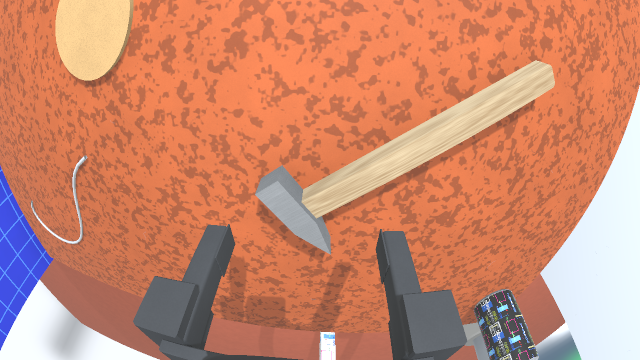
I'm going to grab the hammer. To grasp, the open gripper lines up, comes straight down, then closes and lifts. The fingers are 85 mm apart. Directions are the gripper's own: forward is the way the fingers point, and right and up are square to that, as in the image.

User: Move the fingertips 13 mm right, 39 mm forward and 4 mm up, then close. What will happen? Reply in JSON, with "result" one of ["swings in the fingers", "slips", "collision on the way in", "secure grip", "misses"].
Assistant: {"result": "collision on the way in"}
